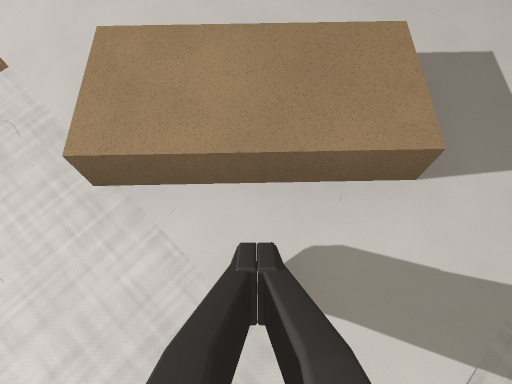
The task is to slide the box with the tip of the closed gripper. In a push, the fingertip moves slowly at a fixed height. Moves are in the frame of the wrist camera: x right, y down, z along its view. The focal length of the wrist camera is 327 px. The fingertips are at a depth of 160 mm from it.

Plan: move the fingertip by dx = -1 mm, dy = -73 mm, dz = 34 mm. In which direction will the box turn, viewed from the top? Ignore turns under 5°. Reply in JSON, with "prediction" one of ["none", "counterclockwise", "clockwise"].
{"prediction": "none"}

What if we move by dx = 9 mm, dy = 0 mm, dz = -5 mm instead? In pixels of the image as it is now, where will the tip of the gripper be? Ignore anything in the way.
(276, 269)

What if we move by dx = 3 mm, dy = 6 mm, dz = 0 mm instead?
(262, 279)
